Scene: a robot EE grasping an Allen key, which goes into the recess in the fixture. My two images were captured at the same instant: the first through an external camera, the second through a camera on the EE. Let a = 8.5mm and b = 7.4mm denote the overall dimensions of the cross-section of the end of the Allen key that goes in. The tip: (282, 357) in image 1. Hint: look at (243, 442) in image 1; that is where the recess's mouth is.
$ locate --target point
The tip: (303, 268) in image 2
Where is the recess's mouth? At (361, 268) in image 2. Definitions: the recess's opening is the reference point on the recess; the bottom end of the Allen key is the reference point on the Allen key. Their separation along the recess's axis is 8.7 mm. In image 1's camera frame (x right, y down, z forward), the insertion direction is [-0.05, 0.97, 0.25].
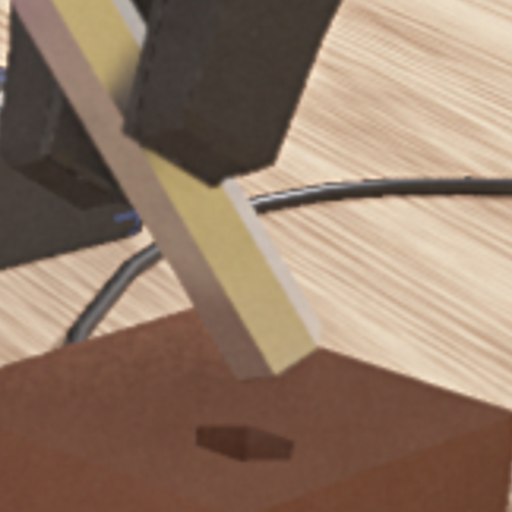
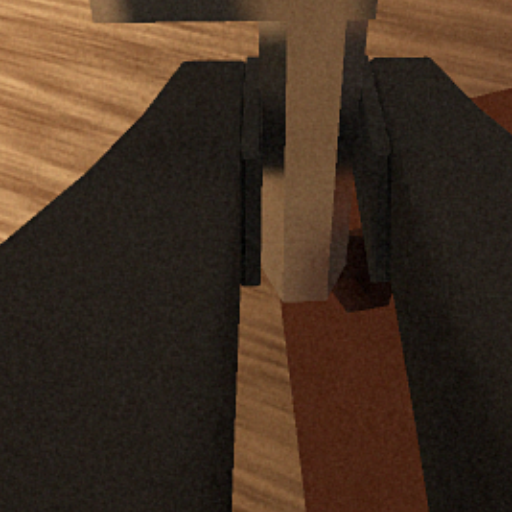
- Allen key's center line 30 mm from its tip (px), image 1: (105, 58)
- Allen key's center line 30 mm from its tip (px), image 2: (310, 89)
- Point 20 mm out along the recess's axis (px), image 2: (286, 265)
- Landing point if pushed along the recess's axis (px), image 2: (334, 269)
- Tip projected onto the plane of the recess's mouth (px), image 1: (270, 454)
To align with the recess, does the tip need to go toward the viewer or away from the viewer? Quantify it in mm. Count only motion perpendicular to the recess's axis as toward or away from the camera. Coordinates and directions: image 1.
Away, 2.0 mm
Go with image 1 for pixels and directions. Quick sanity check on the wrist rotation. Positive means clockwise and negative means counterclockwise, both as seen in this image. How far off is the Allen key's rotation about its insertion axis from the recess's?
2°
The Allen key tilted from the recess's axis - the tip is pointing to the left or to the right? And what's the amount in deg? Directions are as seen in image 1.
Right, 35°
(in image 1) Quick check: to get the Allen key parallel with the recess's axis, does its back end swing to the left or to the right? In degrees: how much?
Right, 35°
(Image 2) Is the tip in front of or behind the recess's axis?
Behind
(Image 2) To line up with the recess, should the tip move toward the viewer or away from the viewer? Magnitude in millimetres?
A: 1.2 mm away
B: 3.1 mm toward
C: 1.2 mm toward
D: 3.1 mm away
B
